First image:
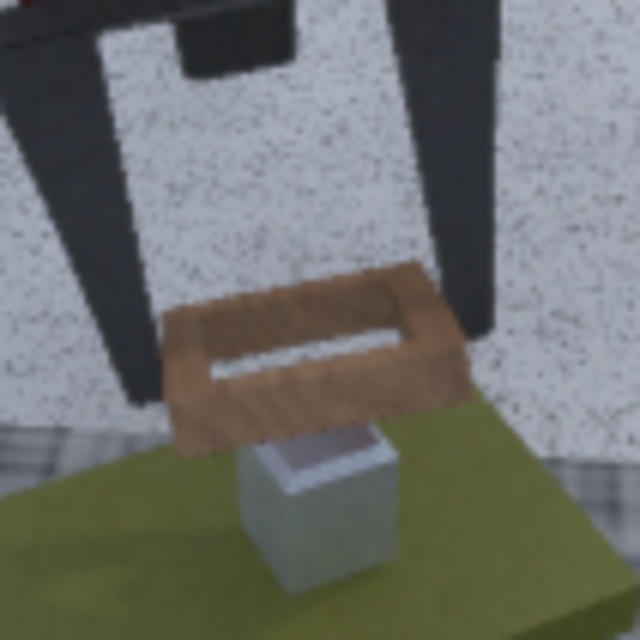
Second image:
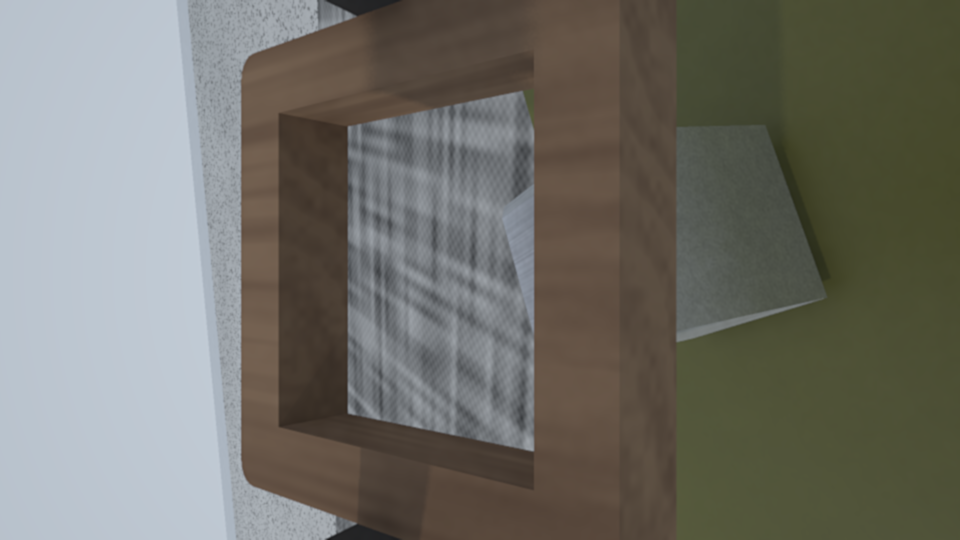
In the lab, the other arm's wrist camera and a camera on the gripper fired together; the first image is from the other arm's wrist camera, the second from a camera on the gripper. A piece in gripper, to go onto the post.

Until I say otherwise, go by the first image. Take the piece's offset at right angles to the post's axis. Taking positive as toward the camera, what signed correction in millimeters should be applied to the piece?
-1.1 mm
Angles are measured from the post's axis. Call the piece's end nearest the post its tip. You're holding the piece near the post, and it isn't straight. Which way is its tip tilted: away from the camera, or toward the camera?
toward
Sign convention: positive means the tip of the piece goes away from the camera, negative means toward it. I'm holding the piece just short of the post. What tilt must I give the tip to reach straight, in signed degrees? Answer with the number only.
18.8
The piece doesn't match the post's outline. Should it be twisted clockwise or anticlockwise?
anticlockwise
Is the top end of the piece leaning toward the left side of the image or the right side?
Left side
